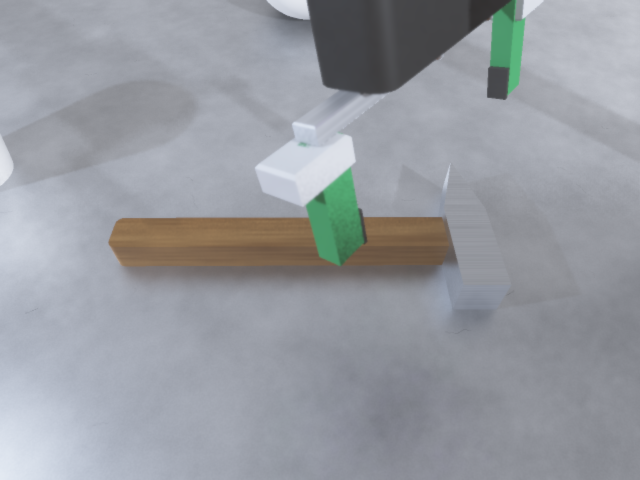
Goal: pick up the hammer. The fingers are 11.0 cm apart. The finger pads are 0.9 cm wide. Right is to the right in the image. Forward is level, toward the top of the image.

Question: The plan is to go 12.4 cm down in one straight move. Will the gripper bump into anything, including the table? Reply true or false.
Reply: true
